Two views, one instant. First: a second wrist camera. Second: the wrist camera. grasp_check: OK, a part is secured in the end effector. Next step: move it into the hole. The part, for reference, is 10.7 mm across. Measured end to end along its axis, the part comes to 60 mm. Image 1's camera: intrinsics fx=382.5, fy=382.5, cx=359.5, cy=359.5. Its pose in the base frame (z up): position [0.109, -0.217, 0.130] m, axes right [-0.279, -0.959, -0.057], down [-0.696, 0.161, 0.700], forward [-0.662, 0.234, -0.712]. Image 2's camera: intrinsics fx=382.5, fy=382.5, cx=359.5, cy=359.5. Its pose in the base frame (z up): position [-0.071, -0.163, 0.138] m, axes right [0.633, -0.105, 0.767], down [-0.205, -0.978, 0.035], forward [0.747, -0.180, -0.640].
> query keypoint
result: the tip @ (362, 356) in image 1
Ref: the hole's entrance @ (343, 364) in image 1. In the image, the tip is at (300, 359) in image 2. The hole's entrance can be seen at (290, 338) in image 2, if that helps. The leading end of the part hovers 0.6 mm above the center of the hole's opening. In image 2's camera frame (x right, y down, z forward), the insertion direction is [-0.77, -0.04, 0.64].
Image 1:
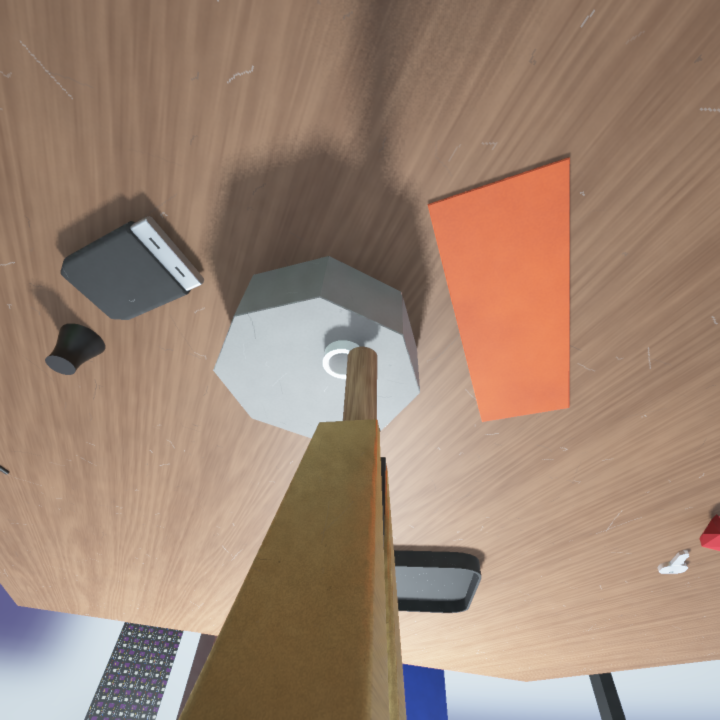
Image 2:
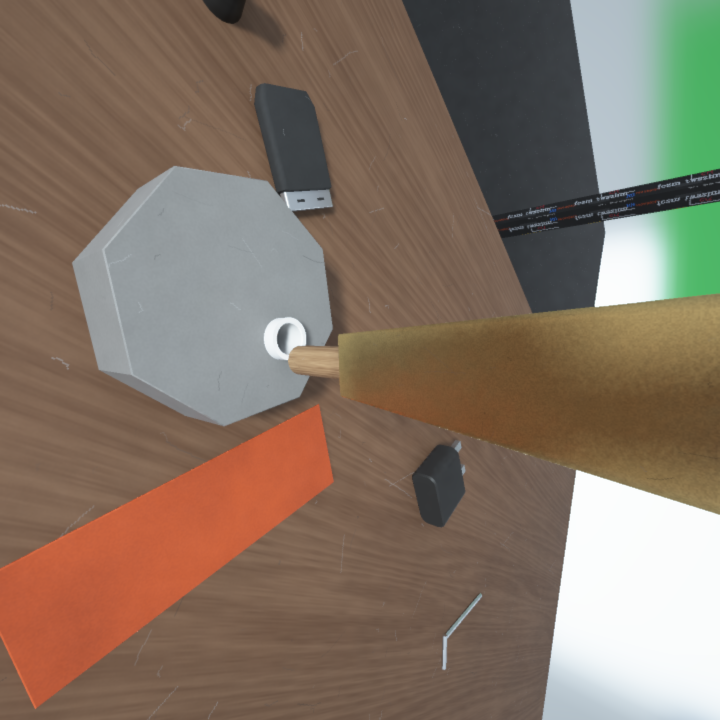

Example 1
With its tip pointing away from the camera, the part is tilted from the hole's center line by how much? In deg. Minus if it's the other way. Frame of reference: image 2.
+5
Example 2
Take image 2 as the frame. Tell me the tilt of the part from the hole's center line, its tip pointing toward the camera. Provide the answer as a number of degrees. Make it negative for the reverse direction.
-5
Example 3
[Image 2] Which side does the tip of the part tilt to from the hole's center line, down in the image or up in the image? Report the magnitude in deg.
up, 1°
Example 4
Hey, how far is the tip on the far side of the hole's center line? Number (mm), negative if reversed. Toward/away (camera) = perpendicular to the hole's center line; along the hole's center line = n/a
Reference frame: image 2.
+4.5
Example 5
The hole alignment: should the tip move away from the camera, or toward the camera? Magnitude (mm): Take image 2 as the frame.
toward, 4.5 mm
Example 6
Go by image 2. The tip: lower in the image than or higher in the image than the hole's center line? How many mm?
lower, 7.5 mm
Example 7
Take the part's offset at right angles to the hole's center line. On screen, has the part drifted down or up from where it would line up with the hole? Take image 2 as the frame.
Down
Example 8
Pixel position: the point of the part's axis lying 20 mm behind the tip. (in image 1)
(360, 403)
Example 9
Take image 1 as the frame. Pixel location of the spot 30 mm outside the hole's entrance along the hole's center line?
(335, 432)
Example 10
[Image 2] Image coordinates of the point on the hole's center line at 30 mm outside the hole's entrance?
(353, 338)
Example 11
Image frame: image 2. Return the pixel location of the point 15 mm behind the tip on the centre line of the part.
(326, 362)
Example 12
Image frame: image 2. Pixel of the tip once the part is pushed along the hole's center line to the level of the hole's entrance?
(299, 359)
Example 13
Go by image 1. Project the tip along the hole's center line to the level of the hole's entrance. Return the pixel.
(362, 355)
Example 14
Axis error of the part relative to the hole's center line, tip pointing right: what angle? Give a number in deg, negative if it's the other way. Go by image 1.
-1
